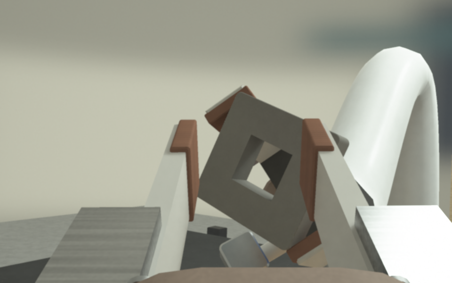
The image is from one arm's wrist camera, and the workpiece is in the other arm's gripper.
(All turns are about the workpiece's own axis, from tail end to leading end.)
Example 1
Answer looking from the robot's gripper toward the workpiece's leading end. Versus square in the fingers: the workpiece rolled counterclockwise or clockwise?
Clockwise
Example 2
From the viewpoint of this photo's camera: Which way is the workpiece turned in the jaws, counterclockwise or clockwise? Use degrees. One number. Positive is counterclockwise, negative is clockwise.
+28.1
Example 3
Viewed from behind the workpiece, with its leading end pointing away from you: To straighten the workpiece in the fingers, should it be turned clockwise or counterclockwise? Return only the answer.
Counterclockwise
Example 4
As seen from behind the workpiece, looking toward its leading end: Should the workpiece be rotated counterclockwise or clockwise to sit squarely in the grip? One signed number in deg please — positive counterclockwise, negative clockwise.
+28.1
